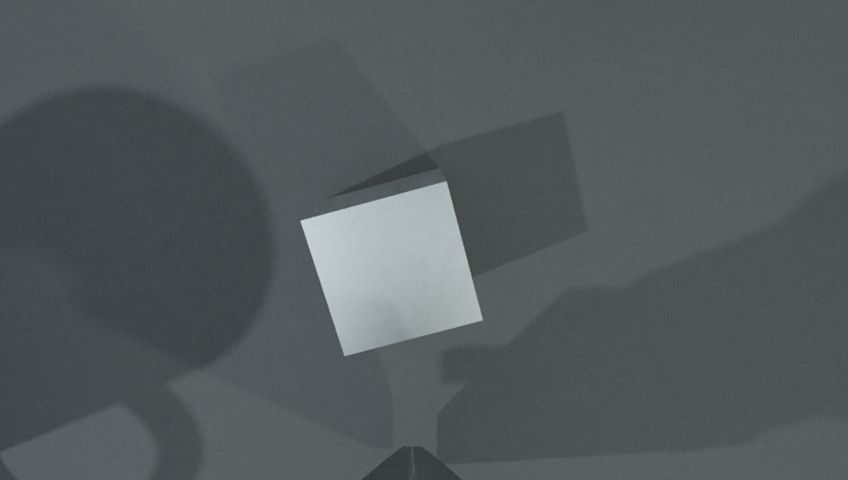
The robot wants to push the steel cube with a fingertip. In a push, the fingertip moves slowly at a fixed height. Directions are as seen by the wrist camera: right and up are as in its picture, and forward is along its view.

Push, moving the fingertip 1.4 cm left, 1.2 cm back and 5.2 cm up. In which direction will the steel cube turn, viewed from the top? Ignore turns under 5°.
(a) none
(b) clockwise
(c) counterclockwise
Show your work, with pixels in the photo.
The push goes from [412, 470] to [360, 300].
In the photo, it goes mostly up.
The center of mass is at [396, 253]. Projected to the push's height, it's at [397, 247].
The push's line passes left of the center of mass.
Pushing up, left of the center of mass, turns it clockwise.
Answer: b

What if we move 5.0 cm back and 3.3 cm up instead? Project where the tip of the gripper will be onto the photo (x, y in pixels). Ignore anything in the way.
[406, 412]
